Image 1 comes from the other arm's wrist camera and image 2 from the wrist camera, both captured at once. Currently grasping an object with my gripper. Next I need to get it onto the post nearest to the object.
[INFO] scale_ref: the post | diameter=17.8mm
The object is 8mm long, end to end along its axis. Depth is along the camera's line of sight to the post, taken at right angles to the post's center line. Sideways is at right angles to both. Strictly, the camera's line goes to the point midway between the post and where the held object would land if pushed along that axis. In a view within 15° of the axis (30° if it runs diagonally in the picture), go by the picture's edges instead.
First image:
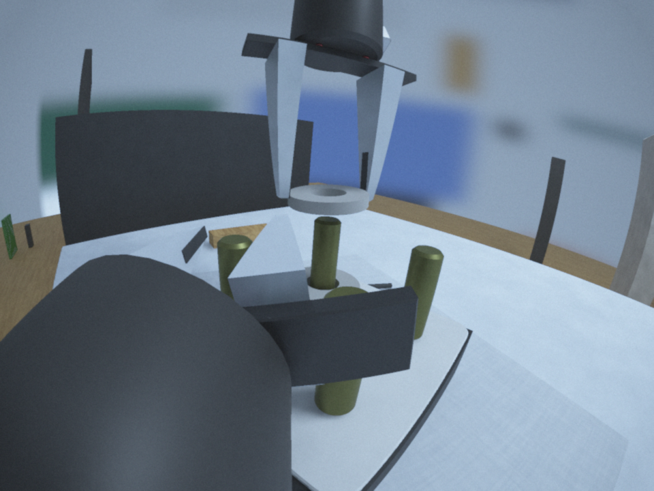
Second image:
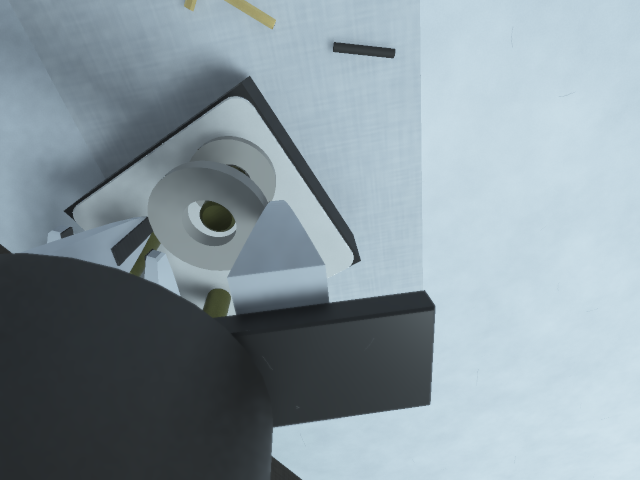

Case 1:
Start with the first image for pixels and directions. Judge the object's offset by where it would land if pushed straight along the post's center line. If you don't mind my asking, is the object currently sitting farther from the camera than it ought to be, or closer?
farther

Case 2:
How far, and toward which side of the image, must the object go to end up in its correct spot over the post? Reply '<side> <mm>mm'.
right 1mm

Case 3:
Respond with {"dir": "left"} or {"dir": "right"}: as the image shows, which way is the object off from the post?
{"dir": "left"}

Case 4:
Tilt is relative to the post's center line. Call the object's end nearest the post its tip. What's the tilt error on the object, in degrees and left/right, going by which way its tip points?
3.4° right

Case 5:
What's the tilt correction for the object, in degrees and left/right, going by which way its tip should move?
3.4° left

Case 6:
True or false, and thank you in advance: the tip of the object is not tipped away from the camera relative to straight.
False

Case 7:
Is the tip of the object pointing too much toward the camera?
No
